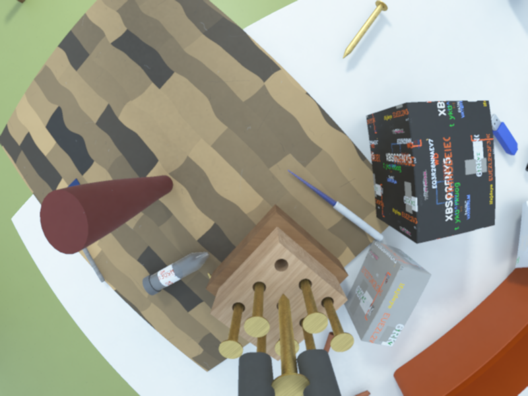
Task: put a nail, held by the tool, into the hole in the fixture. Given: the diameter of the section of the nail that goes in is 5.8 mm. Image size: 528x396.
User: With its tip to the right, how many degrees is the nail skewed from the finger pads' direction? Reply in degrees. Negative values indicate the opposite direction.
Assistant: 4
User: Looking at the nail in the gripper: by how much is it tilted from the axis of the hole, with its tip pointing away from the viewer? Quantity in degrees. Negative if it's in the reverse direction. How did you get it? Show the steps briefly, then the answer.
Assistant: Tip at [283, 294]
50 mm back along its center line: [288, 354]
If it were straight, that would be at [289, 354]
The difference has a component of 0.7 px toward the viewer
At about 1.98 px/mm, that's 0.7 / 1.98 = 0.4 mm
Its tail end leans asin(0.4 / 50) = 0° that way
Answer: 0
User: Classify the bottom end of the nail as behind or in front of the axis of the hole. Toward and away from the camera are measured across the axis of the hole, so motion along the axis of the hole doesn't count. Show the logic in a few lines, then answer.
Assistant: Tip at [283, 294], hole at [281, 265]
Gap along the axis ≈ 30.5 mm
Pushed straight in, it lands at [280, 271]
Its miss has a component of 6.1 px away from the viewer
Scale that way ≈ 1.49 px/mm
Offset = 6.1 / 1.49 = 4.1 mm
Answer: behind
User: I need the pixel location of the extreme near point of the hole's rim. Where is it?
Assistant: [280, 258]
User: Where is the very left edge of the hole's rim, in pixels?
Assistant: [274, 266]
